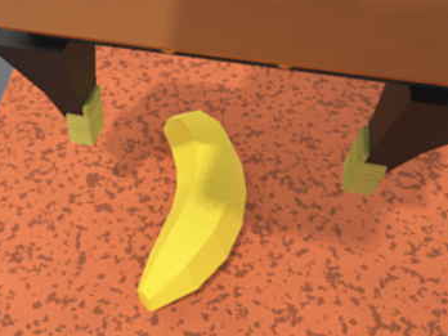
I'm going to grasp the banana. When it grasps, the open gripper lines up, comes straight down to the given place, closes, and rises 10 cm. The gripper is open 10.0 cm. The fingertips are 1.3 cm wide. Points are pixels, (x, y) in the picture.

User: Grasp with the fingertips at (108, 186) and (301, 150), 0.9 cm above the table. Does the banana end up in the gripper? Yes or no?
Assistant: Yes
